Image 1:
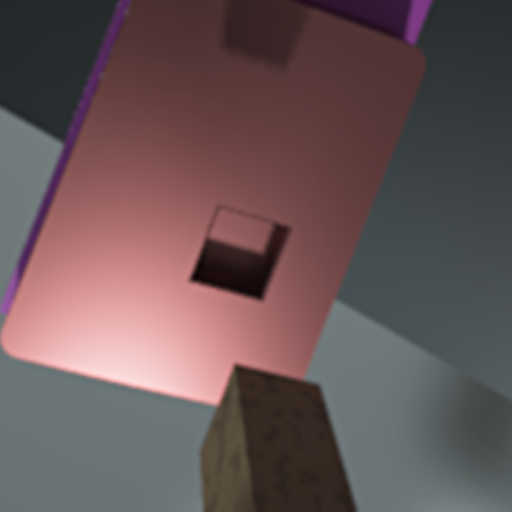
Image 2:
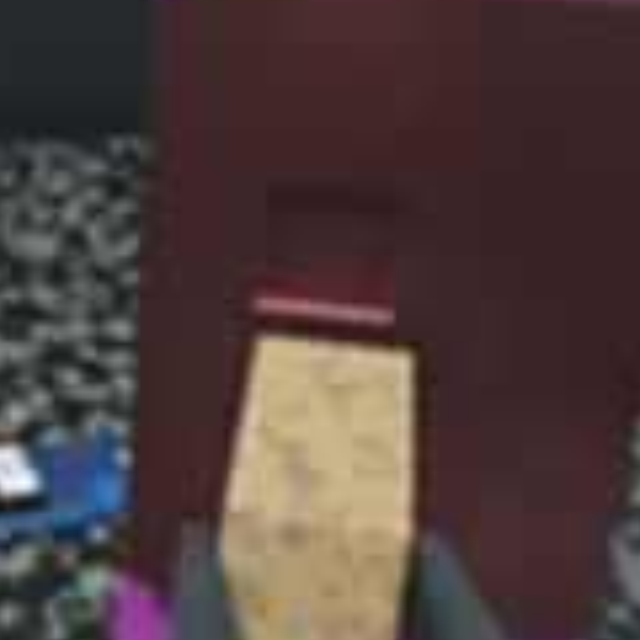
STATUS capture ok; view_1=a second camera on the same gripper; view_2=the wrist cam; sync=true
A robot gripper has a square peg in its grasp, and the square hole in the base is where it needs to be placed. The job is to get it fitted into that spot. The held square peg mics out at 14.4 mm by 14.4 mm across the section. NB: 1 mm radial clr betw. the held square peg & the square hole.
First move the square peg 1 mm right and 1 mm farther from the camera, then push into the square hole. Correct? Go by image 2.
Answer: Not yet. That move goes the wrong way. Shift the square peg 1 mm left and 1 mm farther from the camera. Then push it straight in.
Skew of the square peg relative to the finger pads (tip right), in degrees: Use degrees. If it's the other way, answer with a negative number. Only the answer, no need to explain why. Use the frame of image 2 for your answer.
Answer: +10.5
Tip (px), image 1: (260, 417)
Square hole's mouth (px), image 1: (241, 254)
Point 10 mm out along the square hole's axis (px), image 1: (246, 280)
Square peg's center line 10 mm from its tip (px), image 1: (270, 471)
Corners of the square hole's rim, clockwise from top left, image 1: (219, 208), (289, 229), (262, 299), (191, 279)
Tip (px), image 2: (326, 410)
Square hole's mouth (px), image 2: (331, 249)
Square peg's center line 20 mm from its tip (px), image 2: (314, 515)
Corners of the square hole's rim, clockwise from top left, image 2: (272, 180), (407, 193), (388, 316), (259, 301)
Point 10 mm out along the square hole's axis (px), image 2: (327, 280)
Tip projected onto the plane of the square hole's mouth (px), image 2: (344, 242)
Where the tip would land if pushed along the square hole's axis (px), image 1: (233, 256)
